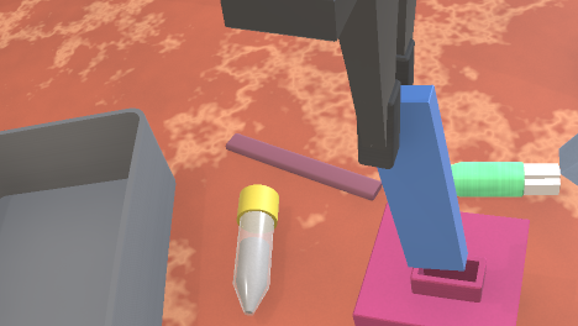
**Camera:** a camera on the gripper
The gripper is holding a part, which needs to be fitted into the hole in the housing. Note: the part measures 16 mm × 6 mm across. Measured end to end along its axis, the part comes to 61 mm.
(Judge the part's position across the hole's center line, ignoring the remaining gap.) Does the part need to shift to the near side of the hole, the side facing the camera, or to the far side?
far
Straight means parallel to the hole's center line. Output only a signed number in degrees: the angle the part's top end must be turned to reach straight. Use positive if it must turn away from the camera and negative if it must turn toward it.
-3
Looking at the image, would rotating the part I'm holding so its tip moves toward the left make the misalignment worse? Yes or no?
No
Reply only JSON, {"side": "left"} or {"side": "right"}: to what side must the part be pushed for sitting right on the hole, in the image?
{"side": "right"}
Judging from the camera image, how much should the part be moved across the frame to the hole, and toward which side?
3 mm toward the right
